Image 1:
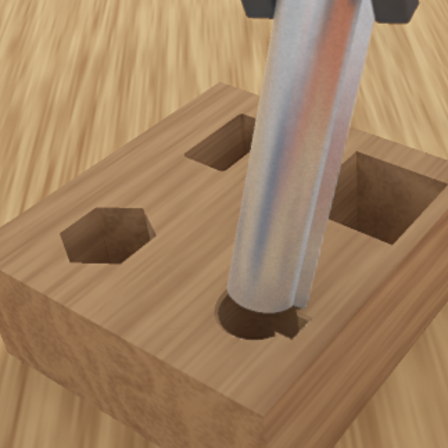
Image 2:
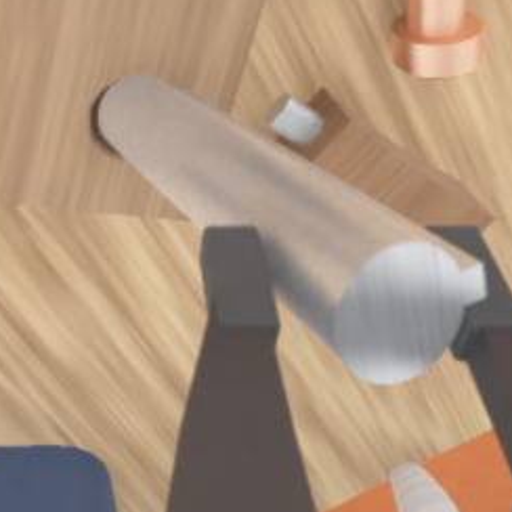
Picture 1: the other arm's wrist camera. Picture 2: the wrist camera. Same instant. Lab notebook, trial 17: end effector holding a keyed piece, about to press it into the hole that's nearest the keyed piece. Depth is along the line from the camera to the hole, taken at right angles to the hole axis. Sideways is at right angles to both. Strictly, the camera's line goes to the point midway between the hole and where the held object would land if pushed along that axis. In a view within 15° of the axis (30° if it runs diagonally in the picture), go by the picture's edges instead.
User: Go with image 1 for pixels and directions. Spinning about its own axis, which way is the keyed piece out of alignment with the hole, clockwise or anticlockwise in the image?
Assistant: It's out anticlockwise.

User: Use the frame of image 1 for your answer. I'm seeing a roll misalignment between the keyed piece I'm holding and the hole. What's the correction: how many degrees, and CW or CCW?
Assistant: 22° CW

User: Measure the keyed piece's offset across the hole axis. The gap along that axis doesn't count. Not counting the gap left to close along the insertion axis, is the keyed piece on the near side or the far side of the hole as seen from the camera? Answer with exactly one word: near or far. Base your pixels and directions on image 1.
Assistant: far

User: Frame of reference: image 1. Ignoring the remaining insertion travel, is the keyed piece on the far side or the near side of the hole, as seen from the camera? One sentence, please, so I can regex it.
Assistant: It is on the far side.

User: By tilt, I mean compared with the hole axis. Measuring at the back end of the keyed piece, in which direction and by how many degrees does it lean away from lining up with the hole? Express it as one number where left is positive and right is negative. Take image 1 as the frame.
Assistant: -15°

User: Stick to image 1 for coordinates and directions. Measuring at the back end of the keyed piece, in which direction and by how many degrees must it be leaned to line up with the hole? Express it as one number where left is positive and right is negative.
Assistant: +15°

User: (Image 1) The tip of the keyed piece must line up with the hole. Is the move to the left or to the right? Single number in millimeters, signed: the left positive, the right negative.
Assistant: +1.7

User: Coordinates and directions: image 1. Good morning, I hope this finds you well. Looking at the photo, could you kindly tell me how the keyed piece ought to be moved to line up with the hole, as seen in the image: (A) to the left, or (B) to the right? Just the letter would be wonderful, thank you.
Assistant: A

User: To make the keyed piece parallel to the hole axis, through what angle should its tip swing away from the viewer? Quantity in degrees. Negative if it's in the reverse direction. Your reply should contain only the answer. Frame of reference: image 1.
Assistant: +7
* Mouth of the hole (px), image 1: (258, 307)
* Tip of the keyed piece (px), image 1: (262, 290)
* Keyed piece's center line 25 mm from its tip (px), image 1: (277, 213)
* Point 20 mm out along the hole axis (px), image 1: (251, 253)
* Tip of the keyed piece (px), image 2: (137, 113)
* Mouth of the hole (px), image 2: (135, 119)
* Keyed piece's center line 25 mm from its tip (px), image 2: (177, 144)
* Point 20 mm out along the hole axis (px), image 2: (152, 163)
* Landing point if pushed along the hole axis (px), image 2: (134, 106)
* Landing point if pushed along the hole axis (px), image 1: (263, 298)
